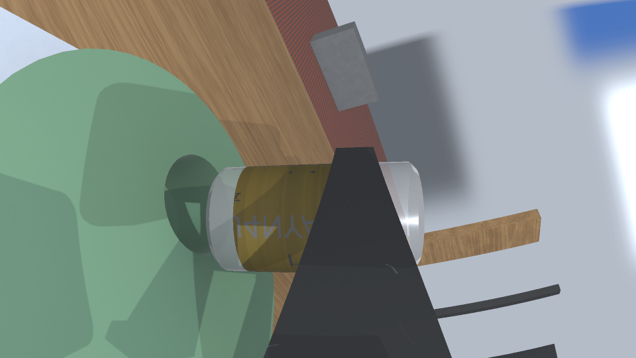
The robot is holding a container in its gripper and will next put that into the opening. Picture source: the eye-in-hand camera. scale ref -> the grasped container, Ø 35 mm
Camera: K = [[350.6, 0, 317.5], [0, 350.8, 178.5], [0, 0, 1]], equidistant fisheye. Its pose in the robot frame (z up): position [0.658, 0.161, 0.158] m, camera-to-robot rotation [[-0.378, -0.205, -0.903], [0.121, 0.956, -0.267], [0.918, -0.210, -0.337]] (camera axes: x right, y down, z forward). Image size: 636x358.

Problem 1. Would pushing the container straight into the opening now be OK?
Not yet. Tilt the container's tail end 10.8 degrees up in the image and 13.7 degrees toward the camera, pivoting on its leading end. Shift the container 6.8 mm up in the image and 3.3 mm away from the camera. Then guide it straight in.

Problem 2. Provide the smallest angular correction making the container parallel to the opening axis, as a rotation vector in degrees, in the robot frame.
[7, 16, 0]

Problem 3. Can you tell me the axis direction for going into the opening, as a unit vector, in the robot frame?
[0.00, 0.00, -1.00]

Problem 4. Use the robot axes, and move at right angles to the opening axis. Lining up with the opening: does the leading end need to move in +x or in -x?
-x
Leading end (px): (224, 218)
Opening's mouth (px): (200, 204)
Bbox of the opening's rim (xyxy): [164, 154, 230, 254]
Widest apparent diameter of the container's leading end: 90 px
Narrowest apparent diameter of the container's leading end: 33 px
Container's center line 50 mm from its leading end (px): (373, 217)
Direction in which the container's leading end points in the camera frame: [-0.99, 0.03, 0.11]
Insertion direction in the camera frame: [-0.92, 0.21, 0.34]
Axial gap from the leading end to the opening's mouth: 11.6 mm
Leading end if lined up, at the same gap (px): (225, 198)
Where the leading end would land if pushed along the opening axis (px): (199, 223)
